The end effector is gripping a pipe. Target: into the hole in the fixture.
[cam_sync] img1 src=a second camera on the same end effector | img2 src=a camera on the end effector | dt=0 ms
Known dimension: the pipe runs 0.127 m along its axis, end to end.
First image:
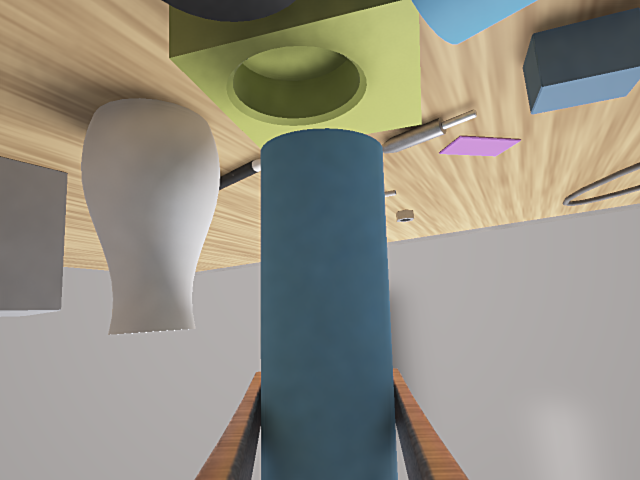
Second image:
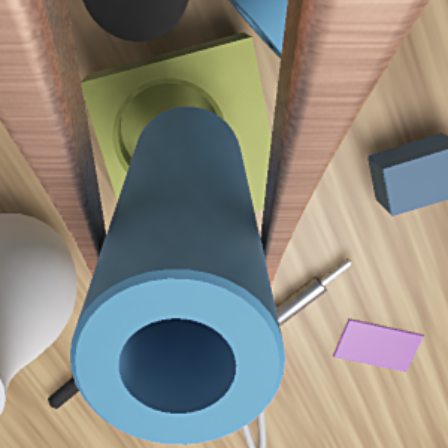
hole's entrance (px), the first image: (297, 92)
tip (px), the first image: (321, 154)
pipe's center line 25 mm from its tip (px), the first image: (323, 228)
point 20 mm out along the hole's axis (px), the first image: (301, 149)
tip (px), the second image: (188, 161)
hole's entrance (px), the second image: (170, 138)
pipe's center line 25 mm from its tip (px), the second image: (186, 183)
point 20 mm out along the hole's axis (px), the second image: (170, 150)
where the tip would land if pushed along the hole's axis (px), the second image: (186, 147)
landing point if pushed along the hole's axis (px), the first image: (317, 97)

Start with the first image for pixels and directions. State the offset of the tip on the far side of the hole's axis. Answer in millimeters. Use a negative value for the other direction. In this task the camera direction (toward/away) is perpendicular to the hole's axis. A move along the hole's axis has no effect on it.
4.0

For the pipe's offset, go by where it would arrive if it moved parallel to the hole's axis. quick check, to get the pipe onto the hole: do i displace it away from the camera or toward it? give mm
toward the camera, 4.0 mm

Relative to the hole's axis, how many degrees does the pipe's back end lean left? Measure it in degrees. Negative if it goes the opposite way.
3

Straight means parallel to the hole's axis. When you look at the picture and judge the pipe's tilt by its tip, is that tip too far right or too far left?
The tip is too far right.

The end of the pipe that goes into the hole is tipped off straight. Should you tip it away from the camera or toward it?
away

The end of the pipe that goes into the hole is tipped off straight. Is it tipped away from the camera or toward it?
toward

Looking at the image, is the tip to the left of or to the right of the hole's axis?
right

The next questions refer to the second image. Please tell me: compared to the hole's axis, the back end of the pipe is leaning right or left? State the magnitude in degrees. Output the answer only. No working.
left, 3°

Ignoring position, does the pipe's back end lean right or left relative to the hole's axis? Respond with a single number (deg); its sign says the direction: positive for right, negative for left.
-3

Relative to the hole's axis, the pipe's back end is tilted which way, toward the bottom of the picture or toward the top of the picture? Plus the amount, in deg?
down, 2°

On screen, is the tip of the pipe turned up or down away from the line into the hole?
up
